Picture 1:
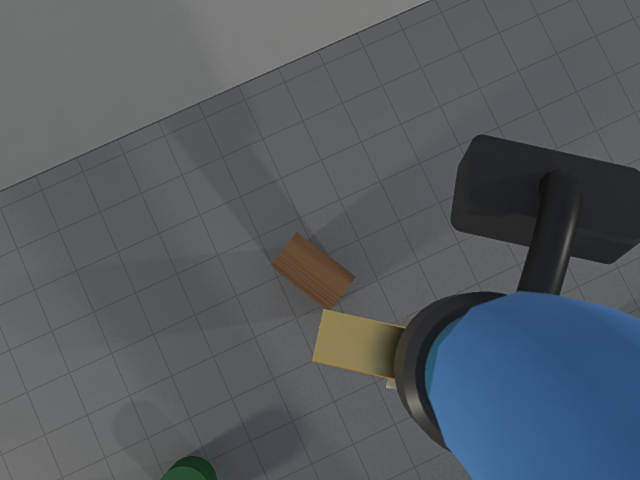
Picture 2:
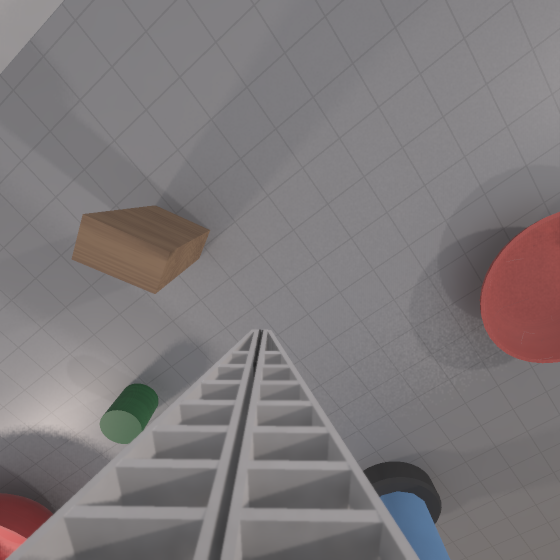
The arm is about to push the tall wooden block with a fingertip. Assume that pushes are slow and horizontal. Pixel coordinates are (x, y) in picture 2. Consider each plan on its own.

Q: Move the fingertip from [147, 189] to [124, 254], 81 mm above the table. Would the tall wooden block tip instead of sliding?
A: Yes

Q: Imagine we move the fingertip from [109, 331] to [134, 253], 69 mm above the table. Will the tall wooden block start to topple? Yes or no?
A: Yes
